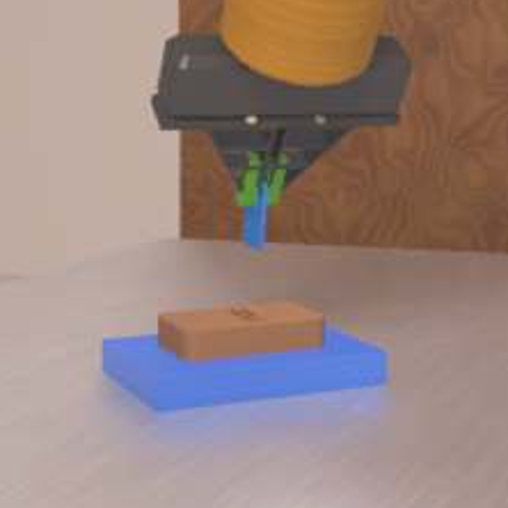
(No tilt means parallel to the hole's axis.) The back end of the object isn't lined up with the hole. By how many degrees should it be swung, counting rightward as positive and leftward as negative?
-4°

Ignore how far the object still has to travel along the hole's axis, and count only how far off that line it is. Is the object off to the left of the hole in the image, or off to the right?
It's off to the right.

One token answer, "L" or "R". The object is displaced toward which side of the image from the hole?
R

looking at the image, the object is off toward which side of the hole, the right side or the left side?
the right side
